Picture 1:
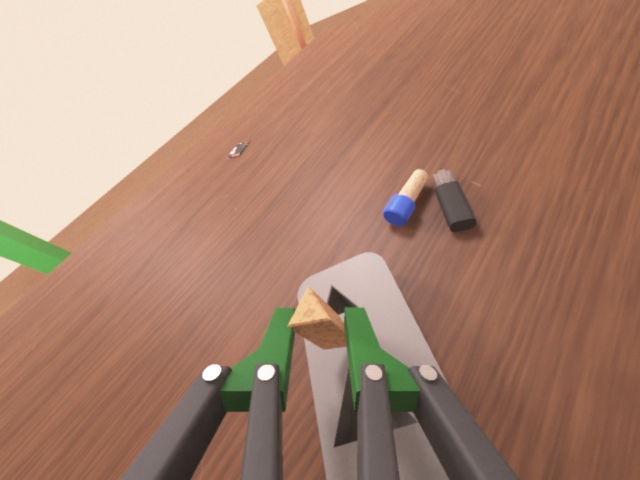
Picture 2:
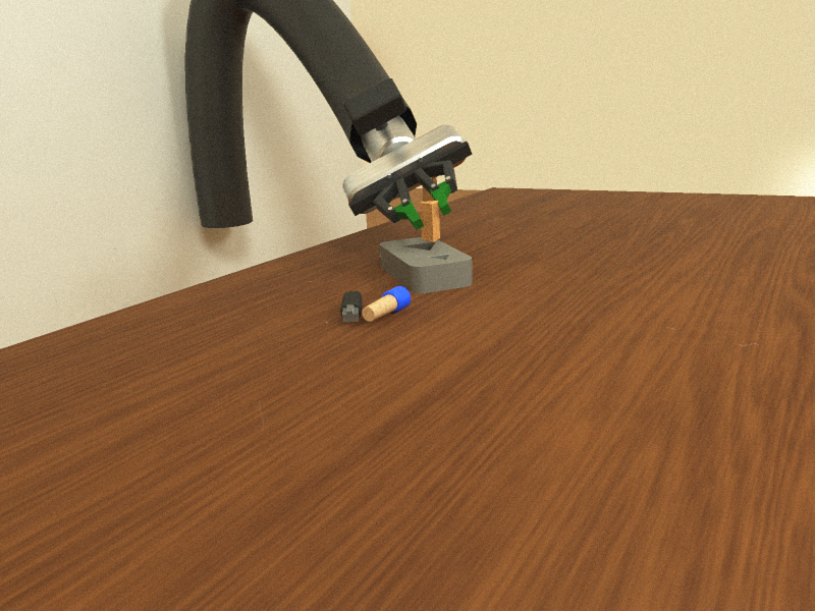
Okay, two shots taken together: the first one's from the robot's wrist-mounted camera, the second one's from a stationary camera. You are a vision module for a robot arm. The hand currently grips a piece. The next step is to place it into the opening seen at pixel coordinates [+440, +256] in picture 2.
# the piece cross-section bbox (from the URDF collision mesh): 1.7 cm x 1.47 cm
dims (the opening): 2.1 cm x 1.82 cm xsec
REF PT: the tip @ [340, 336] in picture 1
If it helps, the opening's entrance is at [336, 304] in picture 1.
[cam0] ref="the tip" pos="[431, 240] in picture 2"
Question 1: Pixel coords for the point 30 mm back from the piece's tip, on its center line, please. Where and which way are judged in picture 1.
[313, 314]
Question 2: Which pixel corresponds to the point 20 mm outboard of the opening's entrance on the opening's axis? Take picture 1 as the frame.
[322, 289]
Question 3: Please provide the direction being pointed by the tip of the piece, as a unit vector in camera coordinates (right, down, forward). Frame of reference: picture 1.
[0.40, 0.57, 0.71]
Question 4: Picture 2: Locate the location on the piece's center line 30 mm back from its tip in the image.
[430, 207]
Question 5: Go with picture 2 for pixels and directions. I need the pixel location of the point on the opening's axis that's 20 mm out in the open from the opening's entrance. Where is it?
[439, 234]
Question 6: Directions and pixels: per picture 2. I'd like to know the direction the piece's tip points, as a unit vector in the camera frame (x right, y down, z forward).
[0.06, 0.94, 0.32]
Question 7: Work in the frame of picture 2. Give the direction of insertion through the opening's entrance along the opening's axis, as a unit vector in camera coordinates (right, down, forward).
[0.06, 0.94, 0.32]
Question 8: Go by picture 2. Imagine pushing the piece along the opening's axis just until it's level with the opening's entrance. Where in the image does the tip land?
[432, 251]
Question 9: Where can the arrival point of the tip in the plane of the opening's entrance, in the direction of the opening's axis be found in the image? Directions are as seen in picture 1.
[347, 342]
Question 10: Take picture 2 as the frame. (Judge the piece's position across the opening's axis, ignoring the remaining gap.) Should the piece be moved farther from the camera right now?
No
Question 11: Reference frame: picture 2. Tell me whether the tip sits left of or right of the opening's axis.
left
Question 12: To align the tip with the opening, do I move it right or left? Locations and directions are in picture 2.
right
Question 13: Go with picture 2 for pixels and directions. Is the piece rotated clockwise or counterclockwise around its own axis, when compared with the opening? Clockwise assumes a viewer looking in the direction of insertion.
clockwise
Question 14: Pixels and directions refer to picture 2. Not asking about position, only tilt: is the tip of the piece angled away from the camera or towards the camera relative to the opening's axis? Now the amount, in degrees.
0°
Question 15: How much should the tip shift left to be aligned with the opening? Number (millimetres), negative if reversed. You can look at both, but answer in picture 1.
4.7
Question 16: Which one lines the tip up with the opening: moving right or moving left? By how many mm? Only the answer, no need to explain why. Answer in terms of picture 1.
left, 4.7 mm
